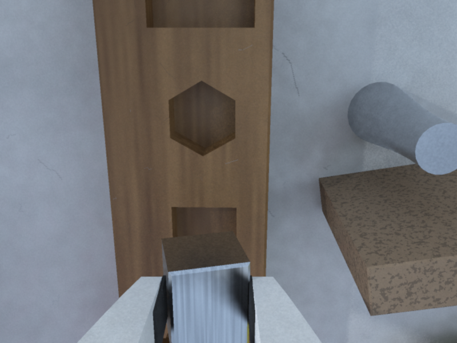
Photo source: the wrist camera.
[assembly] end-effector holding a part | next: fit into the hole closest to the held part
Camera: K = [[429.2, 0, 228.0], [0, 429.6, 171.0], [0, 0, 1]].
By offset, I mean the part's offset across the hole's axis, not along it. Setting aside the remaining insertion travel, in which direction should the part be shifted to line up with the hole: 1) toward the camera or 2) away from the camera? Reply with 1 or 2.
2
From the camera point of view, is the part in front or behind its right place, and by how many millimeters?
In front, 2 mm
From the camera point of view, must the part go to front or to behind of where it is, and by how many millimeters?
To behind, 2 mm
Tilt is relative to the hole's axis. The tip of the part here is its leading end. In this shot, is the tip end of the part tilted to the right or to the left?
It's tilted to the left.
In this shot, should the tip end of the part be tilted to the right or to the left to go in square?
It should be tilted to the right.
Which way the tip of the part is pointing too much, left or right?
It points too much to the left.
